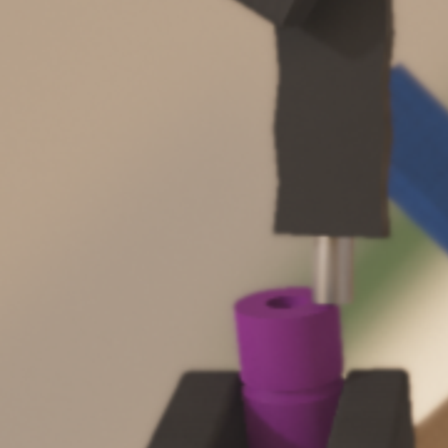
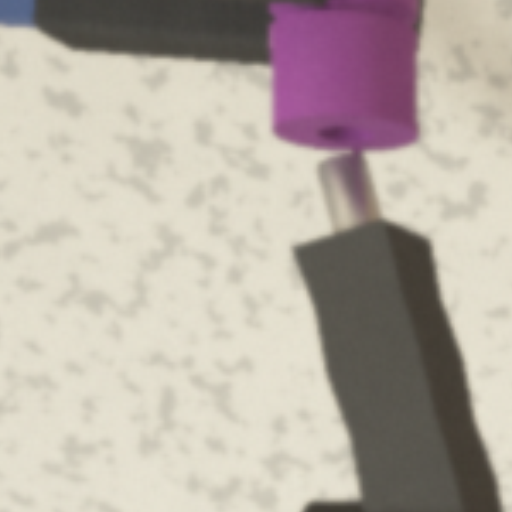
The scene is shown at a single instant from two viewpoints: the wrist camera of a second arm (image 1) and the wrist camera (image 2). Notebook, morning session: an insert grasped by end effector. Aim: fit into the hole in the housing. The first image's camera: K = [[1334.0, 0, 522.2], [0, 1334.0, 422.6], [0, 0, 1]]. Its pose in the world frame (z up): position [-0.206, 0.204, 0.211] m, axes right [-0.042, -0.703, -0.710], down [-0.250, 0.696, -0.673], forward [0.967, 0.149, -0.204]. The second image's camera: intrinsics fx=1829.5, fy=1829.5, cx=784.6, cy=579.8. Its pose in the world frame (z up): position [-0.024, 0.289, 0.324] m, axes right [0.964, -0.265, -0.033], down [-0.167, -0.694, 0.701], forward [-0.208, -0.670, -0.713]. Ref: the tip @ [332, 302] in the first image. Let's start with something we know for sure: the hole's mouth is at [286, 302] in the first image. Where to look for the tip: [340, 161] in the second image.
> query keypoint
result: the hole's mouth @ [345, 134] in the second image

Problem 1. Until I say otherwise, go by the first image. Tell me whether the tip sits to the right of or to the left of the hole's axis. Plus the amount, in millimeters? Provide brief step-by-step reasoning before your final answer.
Tip at [332, 302], hole at [286, 302]
Gap along the axis ≈ 0.6 mm
Pushed straight in, it lands at [333, 309]
Its miss has a component of 45.8 px to the right
Scale that way ≈ 10.46 px/mm
Offset = 45.8 / 10.46 = 4.4 mm
Answer: right, 4.4 mm

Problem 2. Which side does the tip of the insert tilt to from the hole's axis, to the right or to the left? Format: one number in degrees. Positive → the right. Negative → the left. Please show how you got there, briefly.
Tip at [332, 302]
20 mm back along its center line: [335, 88]
If it were straight, that would be at [315, 90]
The difference has a component of 21.0 px to the right
At about 11.0 px/mm, that's 21.0 / 11.0 = 1.9 mm
Its rear end leans asin(1.9 / 20) = 5° that way, so its tip points to the left
Answer: -5

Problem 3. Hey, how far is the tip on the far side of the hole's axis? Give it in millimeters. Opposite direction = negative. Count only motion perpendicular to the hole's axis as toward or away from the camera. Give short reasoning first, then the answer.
The first image: tip at [332, 302], hole at [286, 302]
The second image: tip at [340, 161], hole at [345, 134]
Let g be the gap along the axis, d the offset away from the first image's camera, and s the offset to the right in the first image
s ≈ 4.4 mm
In the first image it looks -0.4 mm out along the axis: 0.95 g + 0.3 d - 0.01 s = -0.4
In the second image it looks -0.4 mm across the axis (right is positive): 0.84 d + 0.54 s = -0.4
Solving: g = 0.7 mm, d = -3.3 mm
Answer: -3.3

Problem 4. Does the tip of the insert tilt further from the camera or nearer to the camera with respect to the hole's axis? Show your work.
If it were straight, the insert would be seen about 73° from end-on
It's seen about 86° from end-on
Its rear end leans 86 - 73 = 13° further from the camera, so its tip points nearer to the camera
Answer: nearer
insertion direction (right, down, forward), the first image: [0.02, 0.92, 0.39]
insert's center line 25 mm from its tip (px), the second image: [429, 484]
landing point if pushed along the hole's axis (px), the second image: [340, 153]
